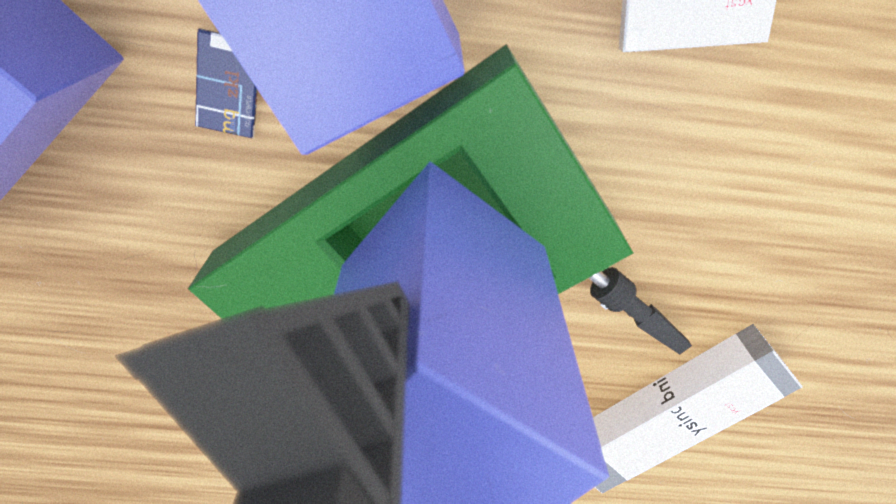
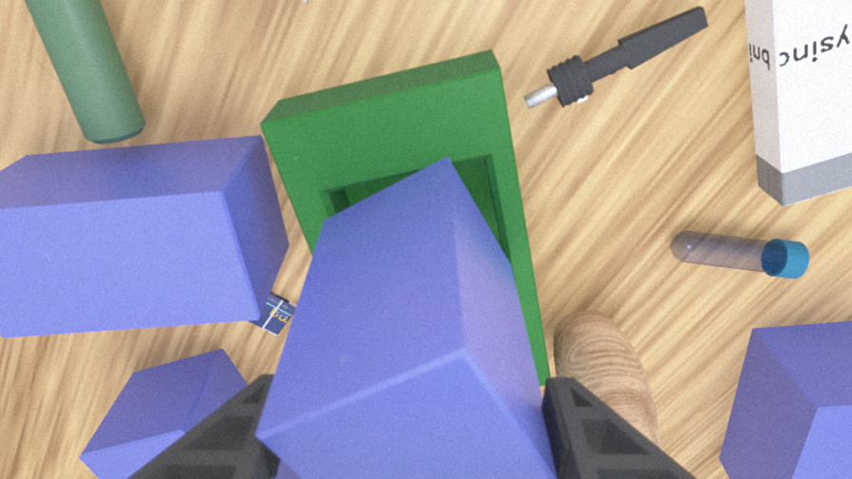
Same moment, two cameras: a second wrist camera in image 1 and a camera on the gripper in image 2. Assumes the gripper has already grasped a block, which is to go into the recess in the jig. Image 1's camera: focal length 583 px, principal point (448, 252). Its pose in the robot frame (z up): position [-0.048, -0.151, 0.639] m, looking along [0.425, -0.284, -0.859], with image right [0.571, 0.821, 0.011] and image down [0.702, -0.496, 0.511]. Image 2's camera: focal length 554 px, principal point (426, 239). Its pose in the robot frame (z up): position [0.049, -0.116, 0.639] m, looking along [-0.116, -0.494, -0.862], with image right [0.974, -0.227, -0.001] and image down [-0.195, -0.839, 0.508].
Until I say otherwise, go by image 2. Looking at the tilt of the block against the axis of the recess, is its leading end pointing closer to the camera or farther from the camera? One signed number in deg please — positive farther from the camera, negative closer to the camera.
-1

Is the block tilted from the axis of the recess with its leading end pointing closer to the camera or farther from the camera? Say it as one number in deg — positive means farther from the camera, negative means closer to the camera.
-1

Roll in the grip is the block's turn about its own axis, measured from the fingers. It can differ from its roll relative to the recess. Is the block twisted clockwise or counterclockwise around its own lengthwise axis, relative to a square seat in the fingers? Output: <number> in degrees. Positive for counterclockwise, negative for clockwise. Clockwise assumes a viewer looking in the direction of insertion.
30
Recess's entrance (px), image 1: (438, 259)
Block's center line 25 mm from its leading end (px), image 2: (418, 288)
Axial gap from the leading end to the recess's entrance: 0.4 mm
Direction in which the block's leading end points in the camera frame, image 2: [0.00, -0.52, 0.86]
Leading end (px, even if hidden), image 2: (419, 241)
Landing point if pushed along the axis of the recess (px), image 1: (442, 254)
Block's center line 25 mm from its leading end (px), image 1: (441, 303)
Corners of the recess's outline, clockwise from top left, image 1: (323, 243), (459, 153), (548, 276), (420, 346)
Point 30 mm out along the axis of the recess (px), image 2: (423, 303)

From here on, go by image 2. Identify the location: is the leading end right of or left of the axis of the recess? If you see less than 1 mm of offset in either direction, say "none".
Left

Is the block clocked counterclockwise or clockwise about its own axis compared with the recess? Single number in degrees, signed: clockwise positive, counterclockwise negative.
-16

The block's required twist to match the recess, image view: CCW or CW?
CW
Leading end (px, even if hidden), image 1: (442, 254)

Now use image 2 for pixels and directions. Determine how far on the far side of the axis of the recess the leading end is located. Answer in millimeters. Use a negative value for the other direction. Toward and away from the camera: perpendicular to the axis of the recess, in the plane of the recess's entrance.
-2.0

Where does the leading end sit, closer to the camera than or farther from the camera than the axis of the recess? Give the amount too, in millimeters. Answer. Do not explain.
2.0 mm closer
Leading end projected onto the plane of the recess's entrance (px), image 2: (419, 241)
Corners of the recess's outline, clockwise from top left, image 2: (327, 195), (486, 161), (511, 293), (371, 319)
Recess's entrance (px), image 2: (424, 246)

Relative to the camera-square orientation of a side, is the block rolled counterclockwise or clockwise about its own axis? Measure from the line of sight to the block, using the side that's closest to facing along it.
Counterclockwise
